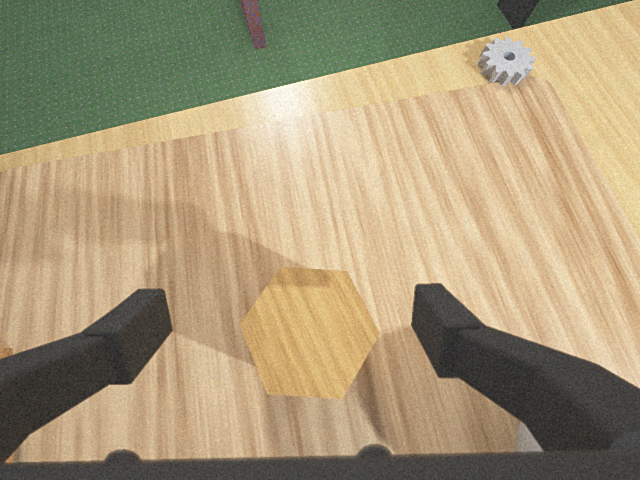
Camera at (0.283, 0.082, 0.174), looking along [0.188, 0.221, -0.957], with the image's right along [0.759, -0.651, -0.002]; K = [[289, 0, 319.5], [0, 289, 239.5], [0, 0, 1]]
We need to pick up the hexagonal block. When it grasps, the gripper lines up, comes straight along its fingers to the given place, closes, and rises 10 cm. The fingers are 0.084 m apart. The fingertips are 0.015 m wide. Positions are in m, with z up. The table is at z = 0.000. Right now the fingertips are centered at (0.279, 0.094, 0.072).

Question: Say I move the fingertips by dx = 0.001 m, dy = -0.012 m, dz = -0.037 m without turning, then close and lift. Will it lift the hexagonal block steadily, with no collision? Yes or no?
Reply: Yes

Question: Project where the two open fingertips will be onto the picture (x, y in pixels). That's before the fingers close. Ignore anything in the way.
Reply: (226, 333) and (409, 330)

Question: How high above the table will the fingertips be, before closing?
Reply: 0.035 m

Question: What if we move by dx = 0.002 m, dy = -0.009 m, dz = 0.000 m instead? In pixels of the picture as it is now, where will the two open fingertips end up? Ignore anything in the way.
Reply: (189, 325) and (435, 320)

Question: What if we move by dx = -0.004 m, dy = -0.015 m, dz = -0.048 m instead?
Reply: (228, 345) and (400, 342)
